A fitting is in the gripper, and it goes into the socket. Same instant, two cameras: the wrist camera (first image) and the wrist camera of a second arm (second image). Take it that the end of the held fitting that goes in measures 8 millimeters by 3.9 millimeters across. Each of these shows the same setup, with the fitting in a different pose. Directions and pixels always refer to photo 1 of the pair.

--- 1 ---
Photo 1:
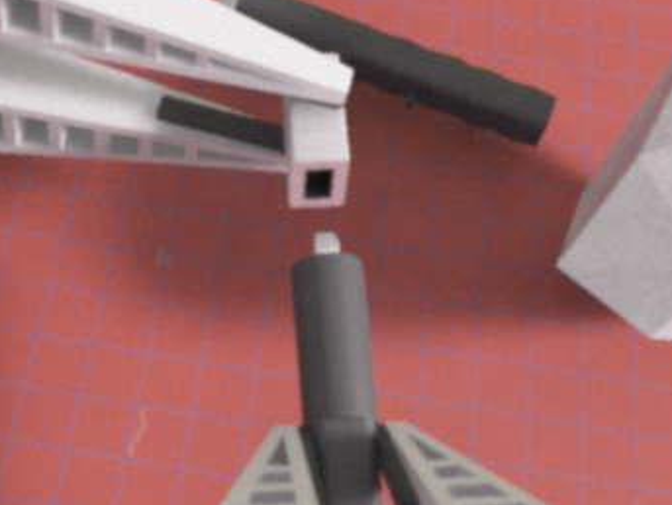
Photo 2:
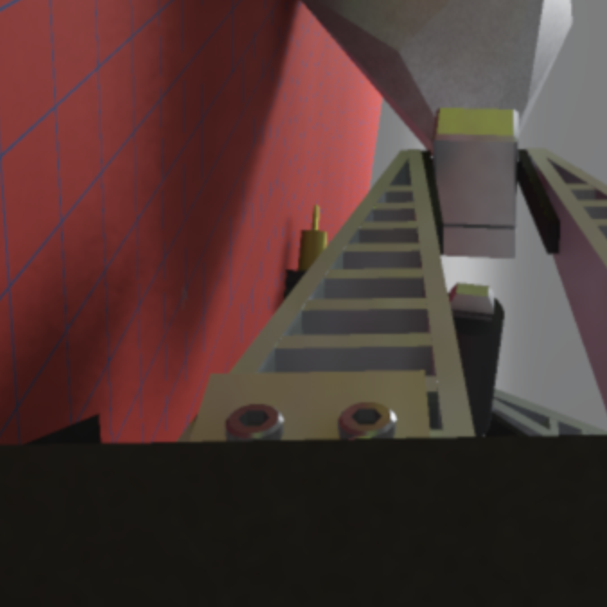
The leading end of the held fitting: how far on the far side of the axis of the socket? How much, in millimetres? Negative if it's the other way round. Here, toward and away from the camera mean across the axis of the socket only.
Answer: 0.5
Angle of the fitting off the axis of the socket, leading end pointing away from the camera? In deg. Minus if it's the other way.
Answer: -5
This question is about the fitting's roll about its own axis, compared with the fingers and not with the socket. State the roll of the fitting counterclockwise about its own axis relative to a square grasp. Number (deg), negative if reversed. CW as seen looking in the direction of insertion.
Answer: 0
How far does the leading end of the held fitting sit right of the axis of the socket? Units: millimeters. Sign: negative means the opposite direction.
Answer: 0.0
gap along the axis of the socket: 11.3 mm

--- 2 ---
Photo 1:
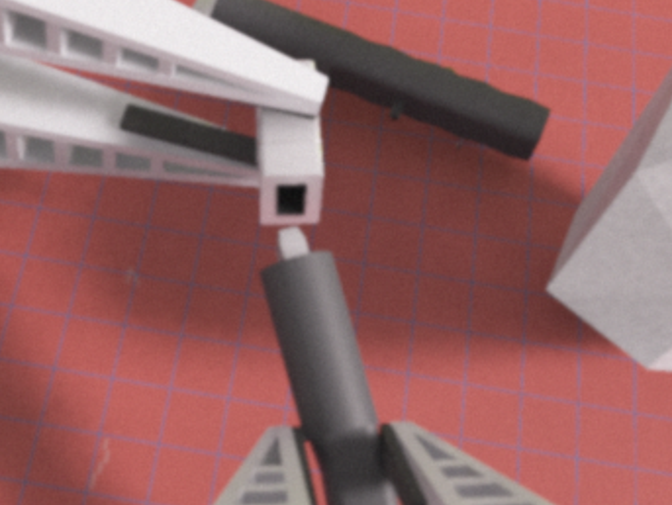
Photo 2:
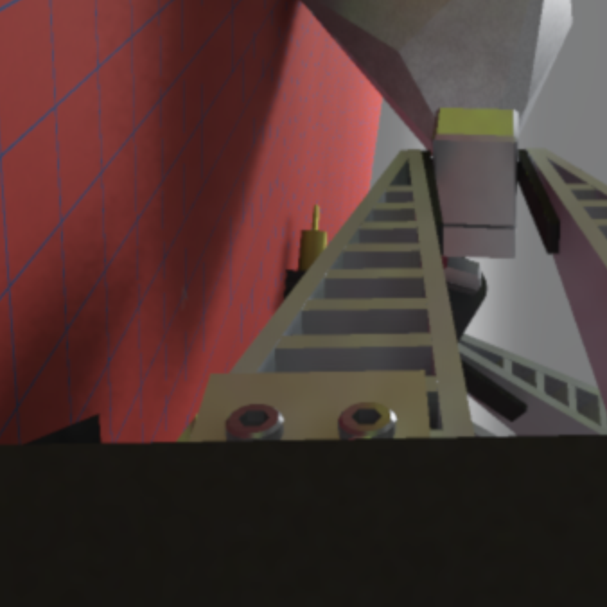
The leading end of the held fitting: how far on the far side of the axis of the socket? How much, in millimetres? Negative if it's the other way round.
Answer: 2.0
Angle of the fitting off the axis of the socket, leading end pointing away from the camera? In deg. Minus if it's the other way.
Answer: -20
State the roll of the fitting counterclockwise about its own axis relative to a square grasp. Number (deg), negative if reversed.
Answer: -2
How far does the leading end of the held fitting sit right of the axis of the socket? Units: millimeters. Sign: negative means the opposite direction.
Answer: -1.0
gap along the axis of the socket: 4.9 mm

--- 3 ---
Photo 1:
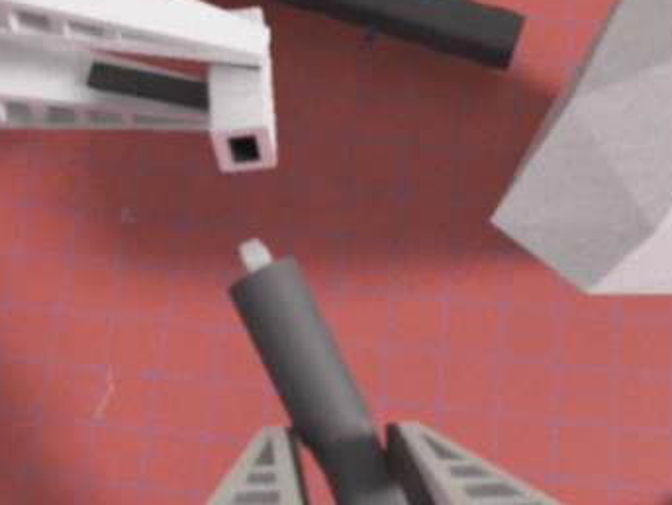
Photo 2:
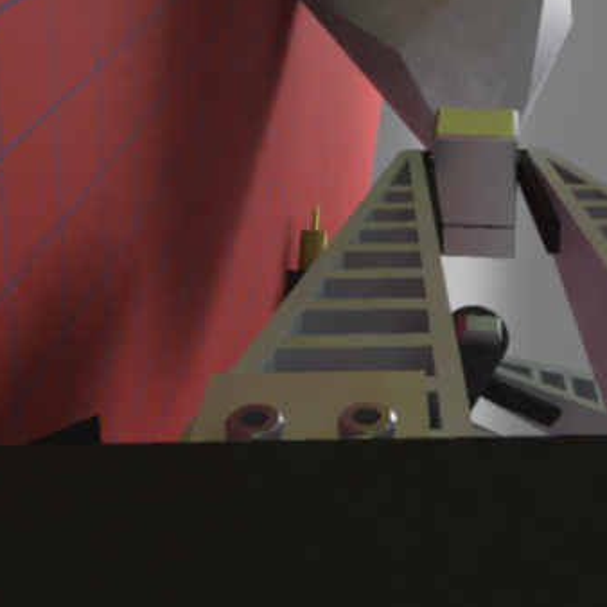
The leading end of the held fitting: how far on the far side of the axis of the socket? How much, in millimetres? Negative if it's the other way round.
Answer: -1.2
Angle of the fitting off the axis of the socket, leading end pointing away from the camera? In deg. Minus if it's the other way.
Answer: -11
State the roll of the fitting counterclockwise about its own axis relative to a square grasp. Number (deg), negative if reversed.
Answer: -2
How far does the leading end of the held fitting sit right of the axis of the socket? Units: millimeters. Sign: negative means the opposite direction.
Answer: -0.4
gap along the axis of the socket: 18.7 mm

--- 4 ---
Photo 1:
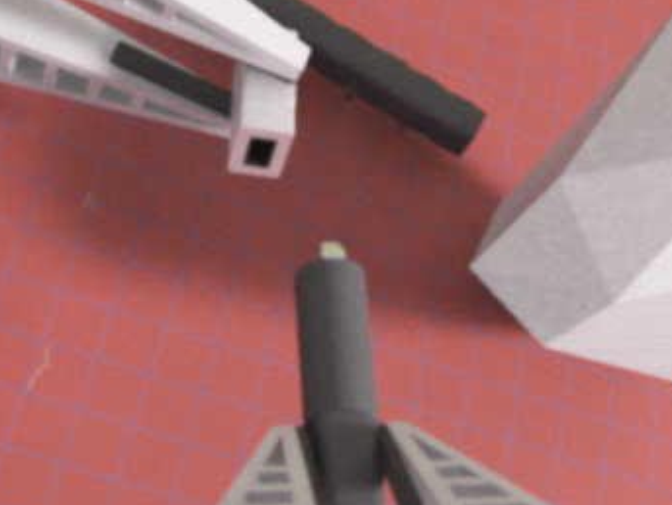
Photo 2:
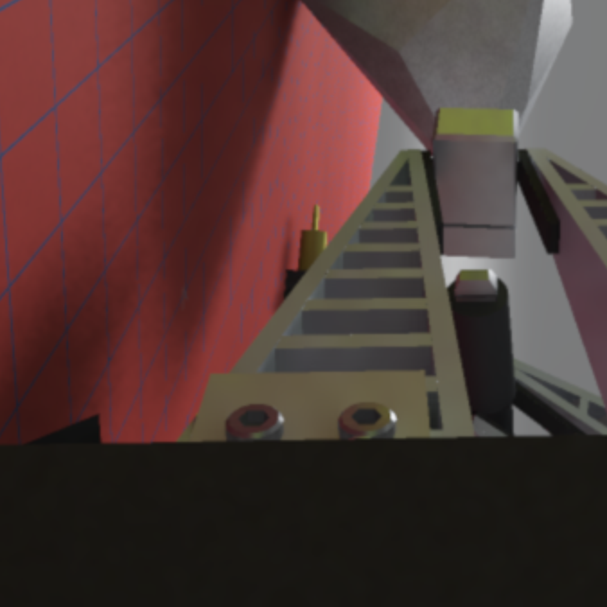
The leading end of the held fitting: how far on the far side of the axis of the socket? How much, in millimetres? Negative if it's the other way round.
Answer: 2.9
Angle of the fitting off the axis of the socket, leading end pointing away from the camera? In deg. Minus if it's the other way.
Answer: 3
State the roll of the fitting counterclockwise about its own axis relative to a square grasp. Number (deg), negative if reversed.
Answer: -10
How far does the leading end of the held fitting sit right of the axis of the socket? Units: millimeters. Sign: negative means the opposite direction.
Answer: 12.2
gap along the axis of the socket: 18.4 mm

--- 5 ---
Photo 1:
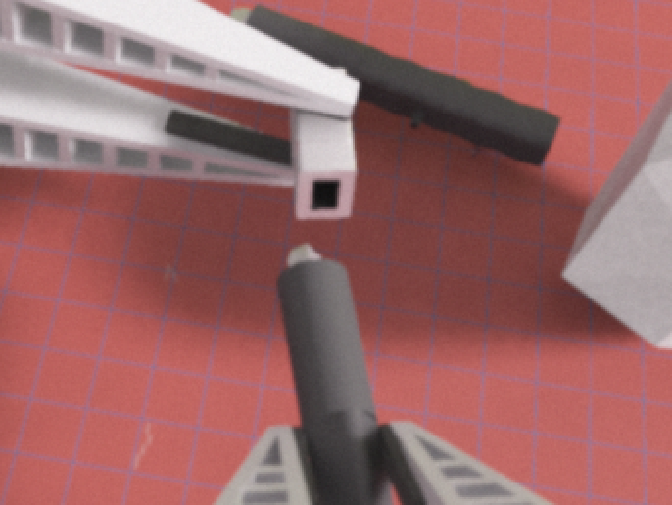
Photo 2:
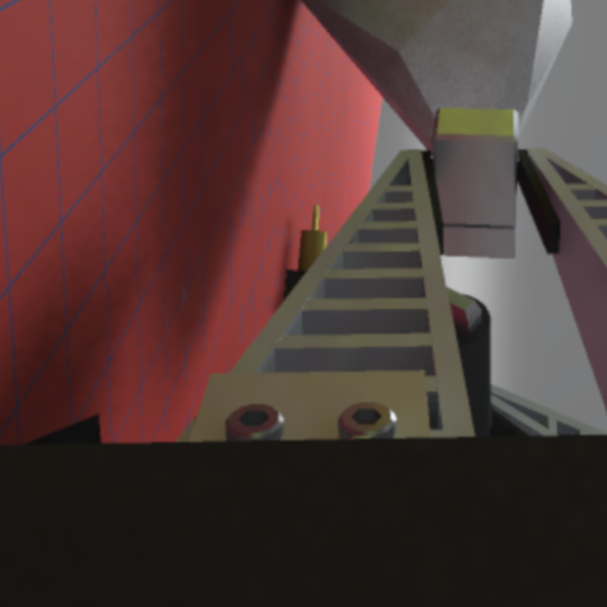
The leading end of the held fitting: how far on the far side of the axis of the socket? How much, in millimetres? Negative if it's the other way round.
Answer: 2.9
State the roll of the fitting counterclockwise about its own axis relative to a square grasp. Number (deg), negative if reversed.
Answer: 30
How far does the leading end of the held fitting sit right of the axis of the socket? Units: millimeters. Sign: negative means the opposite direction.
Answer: -4.0
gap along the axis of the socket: 10.1 mm

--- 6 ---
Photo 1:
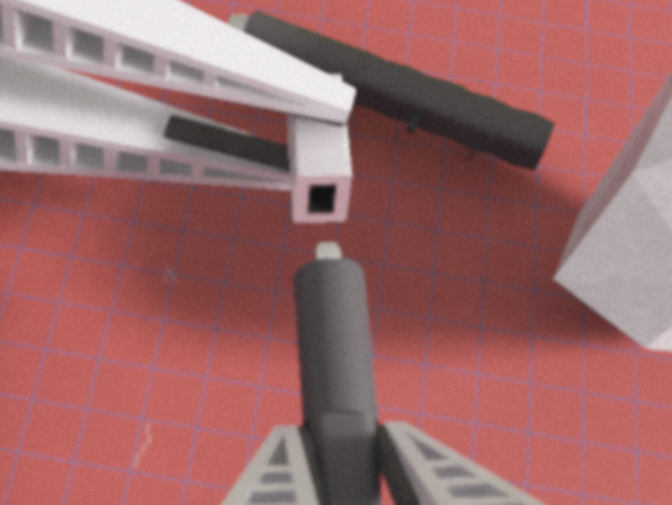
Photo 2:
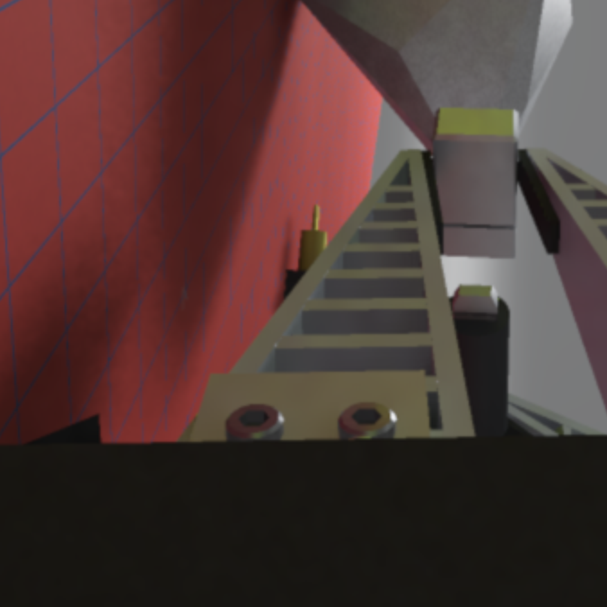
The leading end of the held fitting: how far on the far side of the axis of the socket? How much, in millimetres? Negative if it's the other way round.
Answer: 0.0
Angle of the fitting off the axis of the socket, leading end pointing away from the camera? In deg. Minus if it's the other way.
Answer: 0
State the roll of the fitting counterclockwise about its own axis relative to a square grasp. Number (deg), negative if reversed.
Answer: 0
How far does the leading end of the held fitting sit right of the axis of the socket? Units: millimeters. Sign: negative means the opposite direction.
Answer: 0.0
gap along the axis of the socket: 11.3 mm
